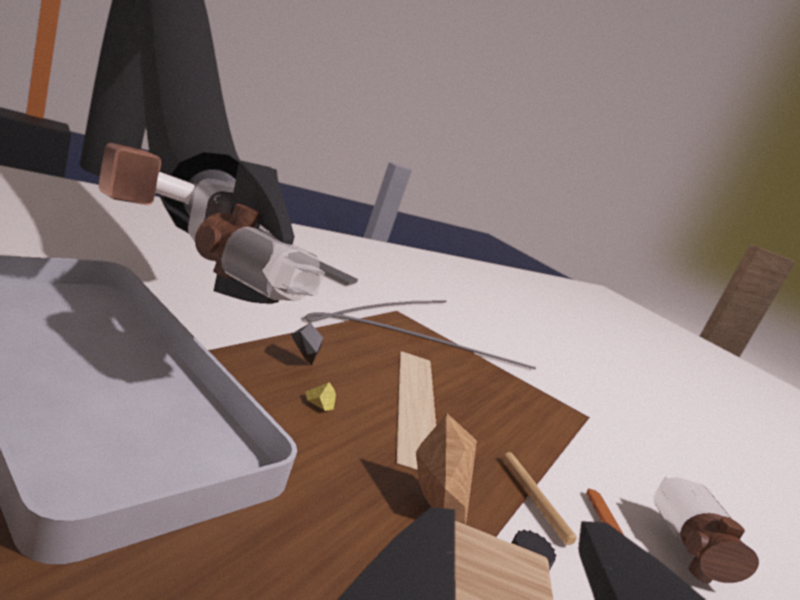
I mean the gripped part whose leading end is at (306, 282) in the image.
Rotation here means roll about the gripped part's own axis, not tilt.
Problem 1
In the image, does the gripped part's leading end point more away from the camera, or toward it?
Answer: Toward
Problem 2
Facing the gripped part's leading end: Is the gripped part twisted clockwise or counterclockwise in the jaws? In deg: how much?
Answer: 9° clockwise
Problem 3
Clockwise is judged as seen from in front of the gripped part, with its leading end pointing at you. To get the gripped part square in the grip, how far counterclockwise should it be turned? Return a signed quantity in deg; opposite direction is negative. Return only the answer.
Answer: +9
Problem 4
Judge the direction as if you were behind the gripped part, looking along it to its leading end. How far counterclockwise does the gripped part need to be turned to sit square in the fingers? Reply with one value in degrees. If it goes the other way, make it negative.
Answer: -9
